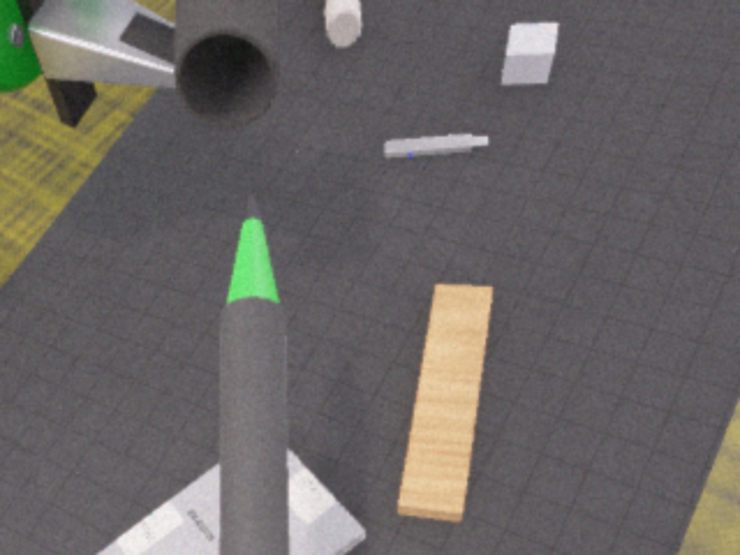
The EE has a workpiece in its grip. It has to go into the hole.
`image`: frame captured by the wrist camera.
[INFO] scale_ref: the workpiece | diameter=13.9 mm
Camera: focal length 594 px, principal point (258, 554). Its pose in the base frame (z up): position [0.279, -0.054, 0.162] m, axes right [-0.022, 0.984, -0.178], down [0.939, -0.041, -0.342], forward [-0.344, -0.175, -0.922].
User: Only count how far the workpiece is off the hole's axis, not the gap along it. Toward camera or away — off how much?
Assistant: 2.3 mm away from the camera.
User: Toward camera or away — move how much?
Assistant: 2.3 mm toward the camera.
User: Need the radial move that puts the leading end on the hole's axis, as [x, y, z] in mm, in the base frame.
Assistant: [0.6, -5.2, 3.5]
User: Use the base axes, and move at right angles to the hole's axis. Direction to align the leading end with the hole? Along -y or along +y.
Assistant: -y
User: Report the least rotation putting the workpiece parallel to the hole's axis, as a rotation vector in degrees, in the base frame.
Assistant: [0, 0, 0]
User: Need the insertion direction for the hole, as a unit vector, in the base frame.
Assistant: [-0.99, 0.00, 0.16]
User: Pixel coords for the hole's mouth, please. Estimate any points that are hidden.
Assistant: (226, 83)
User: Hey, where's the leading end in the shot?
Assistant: (252, 197)
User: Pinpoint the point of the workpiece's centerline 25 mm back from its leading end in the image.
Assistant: (252, 298)
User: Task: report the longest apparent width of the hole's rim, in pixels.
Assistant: 94
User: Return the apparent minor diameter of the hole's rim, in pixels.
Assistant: 89
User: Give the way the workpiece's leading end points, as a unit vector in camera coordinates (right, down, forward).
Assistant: [-0.01, -0.98, 0.19]
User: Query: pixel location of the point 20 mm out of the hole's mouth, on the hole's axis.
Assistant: (226, 159)
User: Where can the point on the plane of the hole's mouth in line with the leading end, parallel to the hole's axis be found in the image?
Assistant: (251, 93)
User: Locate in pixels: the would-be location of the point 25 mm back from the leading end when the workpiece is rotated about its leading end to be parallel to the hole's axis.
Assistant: (252, 298)
